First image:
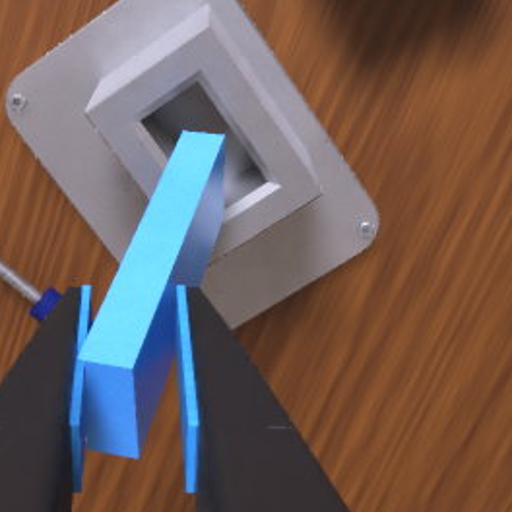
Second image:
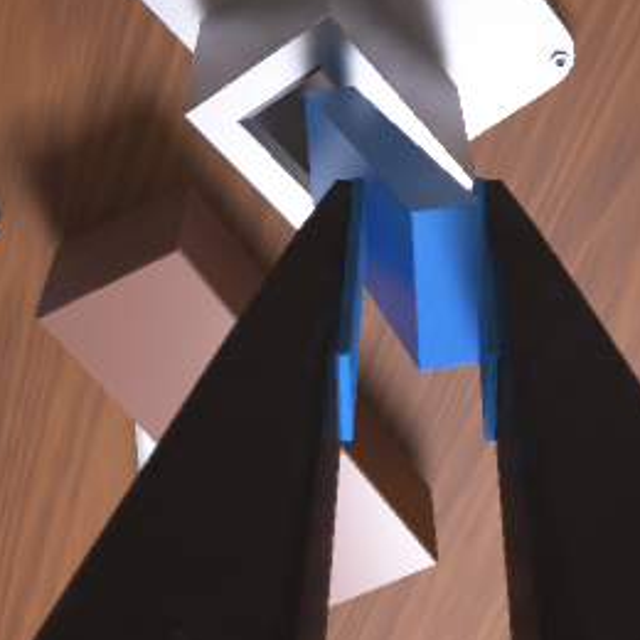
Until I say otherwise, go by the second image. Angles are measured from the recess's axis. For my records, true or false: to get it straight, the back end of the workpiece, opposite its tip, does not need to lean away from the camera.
False

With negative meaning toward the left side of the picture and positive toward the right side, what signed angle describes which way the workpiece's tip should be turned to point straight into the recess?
+11.7°

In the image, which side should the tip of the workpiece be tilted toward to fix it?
Right

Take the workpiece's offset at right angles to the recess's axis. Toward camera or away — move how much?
3.7 mm away from the camera.

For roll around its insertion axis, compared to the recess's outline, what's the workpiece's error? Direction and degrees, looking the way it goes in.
Clockwise 36.0°

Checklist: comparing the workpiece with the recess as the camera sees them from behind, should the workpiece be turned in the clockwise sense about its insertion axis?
No

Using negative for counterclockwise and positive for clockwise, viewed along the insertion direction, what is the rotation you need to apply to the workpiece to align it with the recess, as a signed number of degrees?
-36.0°
